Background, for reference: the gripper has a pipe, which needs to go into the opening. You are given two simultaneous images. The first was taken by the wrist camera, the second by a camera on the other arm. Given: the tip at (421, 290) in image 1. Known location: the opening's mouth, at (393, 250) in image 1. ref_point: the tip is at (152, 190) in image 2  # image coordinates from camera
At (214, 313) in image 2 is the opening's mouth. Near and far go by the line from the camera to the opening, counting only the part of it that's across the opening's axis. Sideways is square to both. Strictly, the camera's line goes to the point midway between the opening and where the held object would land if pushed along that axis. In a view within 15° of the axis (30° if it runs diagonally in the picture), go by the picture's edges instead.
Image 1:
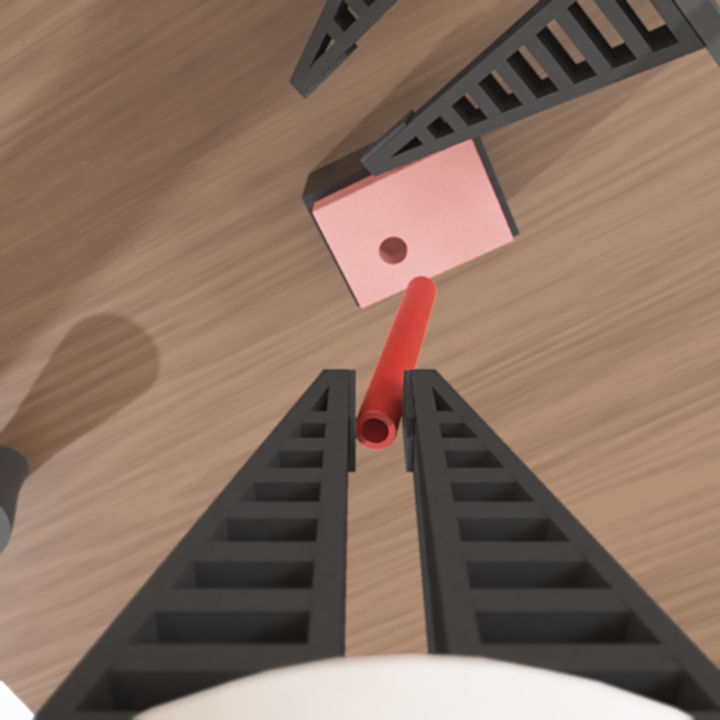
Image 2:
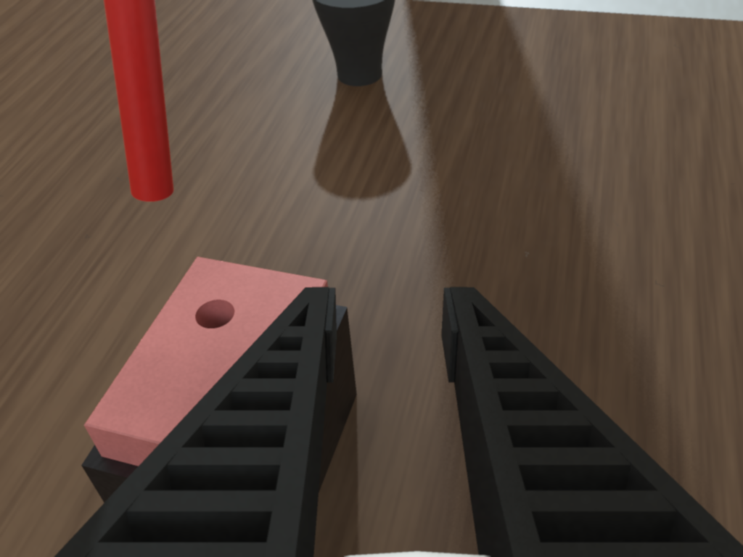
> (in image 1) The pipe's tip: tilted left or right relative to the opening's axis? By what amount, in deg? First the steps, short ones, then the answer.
Tip at (421, 290)
50 mm back along its center line: (394, 371)
If it were straight, that would be at (439, 376)
The difference has a component of 43.1 px left
At about 5.13 px/mm, that's 43.1 / 5.13 = 8.4 mm
Its tail end leans asin(8.4 / 50) = 10° that way, so its tip points right
So: Right, 10°
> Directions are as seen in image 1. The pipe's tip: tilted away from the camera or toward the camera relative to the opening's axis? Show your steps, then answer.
Tip at (421, 290)
50 mm back along its center line: (394, 371)
If it were straight, that would be at (439, 376)
The difference has a component of 10.4 px toward the camera
At about 4.61 px/mm, that's 10.4 / 4.61 = 2.3 mm
Its tail end leans asin(2.3 / 50) = 3° that way, so its tip points away from the camera
So: Away
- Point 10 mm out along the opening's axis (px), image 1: (394, 261)
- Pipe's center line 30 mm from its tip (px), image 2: (132, 24)
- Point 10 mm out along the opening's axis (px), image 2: (205, 281)
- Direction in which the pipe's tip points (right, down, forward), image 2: [-0.08, 0.79, 0.61]
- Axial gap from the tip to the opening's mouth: 38.7 mm
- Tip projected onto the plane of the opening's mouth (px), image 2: (198, 332)
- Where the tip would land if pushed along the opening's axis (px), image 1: (412, 245)
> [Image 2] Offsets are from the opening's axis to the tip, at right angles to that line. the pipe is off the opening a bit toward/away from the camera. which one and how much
toward, 3.9 mm
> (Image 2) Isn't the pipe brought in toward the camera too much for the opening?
Yes
